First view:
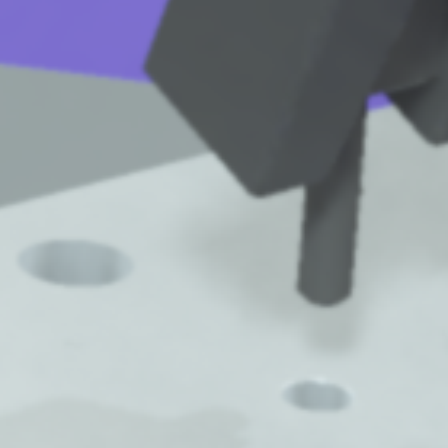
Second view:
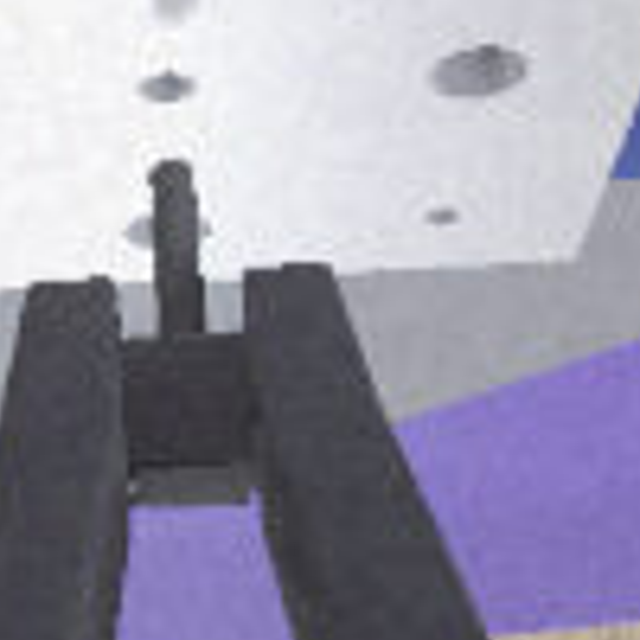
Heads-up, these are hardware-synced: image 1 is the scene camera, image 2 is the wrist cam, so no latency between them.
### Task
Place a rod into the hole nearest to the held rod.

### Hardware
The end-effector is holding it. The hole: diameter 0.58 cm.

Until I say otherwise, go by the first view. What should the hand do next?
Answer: It's lined up and straight, so guide it straight in.
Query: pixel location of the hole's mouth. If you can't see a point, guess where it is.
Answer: (317, 395)
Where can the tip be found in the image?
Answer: (323, 298)
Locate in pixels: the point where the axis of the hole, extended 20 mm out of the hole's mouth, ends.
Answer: (337, 161)
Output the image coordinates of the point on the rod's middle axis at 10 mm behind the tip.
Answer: (333, 181)
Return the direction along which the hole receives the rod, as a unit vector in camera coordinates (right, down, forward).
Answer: [-0.07, 0.95, 0.30]
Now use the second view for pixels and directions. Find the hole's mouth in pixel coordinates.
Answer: (166, 88)
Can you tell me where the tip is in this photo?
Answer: (171, 164)
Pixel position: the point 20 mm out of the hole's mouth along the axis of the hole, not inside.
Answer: (179, 278)
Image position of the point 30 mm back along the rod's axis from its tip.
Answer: (192, 477)
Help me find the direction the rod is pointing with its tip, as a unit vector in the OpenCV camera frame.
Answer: [-0.05, -0.79, 0.60]
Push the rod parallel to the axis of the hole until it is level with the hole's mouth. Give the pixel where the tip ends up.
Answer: (166, 89)
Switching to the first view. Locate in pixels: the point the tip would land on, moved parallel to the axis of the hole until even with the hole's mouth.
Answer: (315, 393)
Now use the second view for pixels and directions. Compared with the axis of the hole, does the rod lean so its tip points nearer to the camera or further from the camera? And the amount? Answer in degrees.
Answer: 0°
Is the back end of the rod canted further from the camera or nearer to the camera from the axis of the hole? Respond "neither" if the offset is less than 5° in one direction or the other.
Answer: neither
